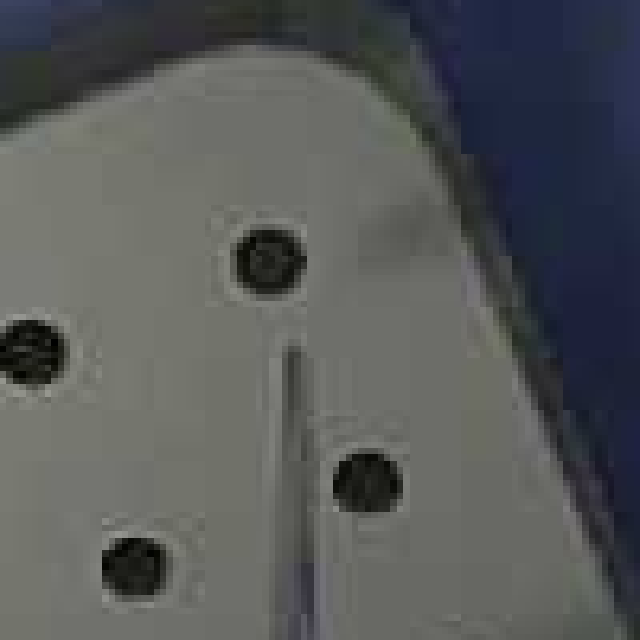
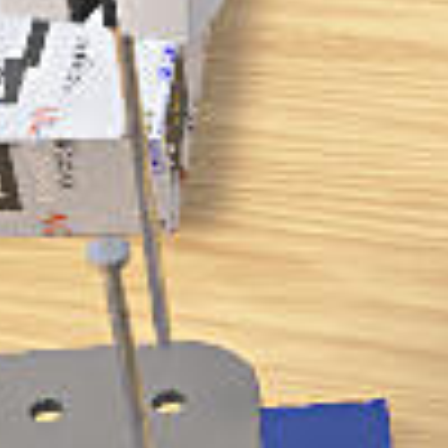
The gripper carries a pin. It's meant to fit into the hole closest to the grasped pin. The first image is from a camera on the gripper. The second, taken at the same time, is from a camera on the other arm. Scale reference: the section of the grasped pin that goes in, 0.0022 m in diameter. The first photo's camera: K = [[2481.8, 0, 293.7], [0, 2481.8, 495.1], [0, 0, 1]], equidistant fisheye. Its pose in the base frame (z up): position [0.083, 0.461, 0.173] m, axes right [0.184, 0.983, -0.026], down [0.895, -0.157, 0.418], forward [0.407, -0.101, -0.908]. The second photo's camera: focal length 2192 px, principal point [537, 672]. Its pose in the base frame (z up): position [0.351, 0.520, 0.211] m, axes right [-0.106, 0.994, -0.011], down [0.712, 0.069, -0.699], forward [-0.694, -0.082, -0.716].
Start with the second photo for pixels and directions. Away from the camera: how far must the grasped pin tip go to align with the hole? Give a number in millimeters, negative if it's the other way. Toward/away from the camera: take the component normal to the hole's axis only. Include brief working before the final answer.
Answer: The second photo: tip at [166, 354], hole at [169, 401]
The first photo: tip at [294, 348], hole at [269, 262]
Let g be the gap along the axis, d the offset away from the second photo's camera, and s the offset to the right in the second photo
s ≈ 0.6 mm
In the second photo it looks 5.9 mm out along the axis: 0.79 g + 0.61 d = 5.9
In the first photo it looks 4.8 mm out along the axis: 0.33 g - 0.77 d - 0.54 s = 4.8
Solving: g = 9.5 mm, d = -2.6 mm
Final answer: 2.6
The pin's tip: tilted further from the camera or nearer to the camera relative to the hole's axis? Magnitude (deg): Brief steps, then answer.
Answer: If it were straight, the pin would be seen about 53° from end-on
It's seen about 53° from end-on
Its back end leans 53 - 53 = 0°
Final answer: 0 degrees
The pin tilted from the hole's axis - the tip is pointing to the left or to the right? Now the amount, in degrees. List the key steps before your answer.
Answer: Tip at [166, 354]
30 mm back along its center line: [138, 150]
If it were straight, that would be at [132, 149]
The difference has a component of 6.0 px to the right
At about 8.61 px/mm, that's 6.0 / 8.61 = 0.7 mm
Its back end leans asin(0.7 / 30) = 1° that way, so its tip points to the left
Final answer: left, 1 degree
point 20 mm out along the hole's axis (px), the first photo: [255, 386]
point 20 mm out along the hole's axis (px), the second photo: [147, 275]
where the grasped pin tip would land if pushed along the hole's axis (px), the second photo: [175, 412]
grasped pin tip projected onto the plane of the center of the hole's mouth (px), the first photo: [298, 292]
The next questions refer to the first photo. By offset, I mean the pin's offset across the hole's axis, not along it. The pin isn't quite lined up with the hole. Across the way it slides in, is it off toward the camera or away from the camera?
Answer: away
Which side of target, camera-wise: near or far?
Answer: Far.
